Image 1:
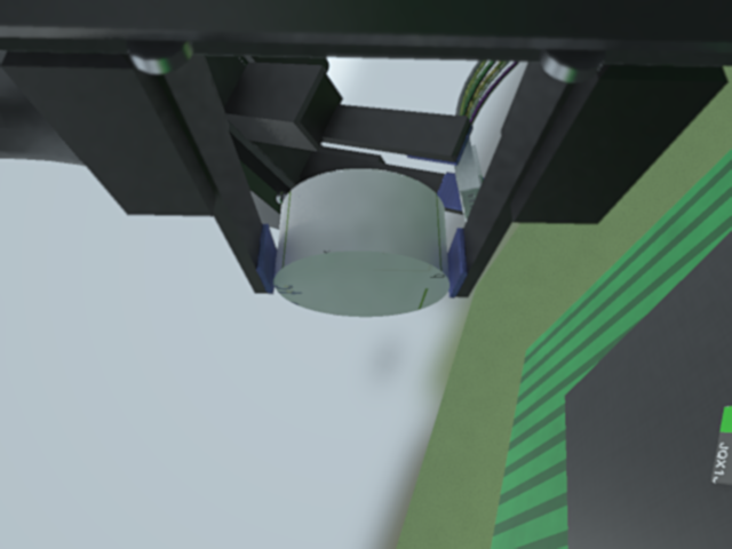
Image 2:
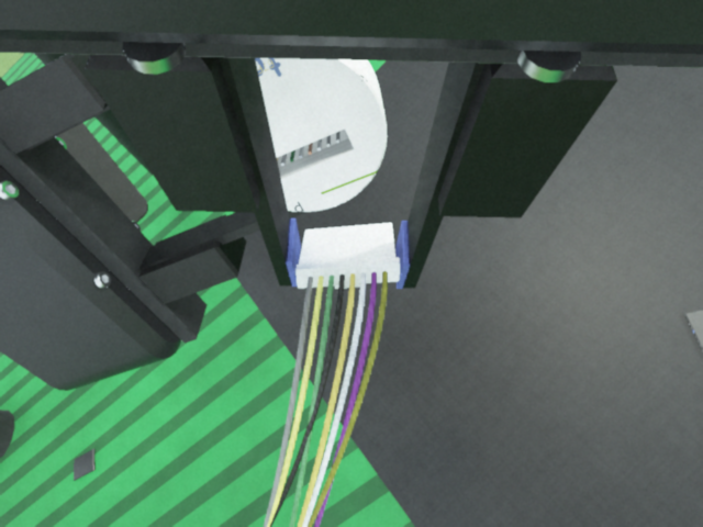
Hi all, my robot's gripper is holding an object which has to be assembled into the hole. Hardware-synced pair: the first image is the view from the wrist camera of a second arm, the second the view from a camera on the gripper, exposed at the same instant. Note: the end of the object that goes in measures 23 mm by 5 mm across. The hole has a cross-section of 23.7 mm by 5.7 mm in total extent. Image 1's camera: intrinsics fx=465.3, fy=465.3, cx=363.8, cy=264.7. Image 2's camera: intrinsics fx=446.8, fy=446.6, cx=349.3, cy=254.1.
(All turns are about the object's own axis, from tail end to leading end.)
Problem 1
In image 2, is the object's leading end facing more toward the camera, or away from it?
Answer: away
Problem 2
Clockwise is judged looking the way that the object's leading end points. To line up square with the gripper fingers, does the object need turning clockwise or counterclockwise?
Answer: clockwise
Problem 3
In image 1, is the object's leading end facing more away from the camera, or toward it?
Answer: toward
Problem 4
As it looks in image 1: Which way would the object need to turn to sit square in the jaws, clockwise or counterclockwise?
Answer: counterclockwise
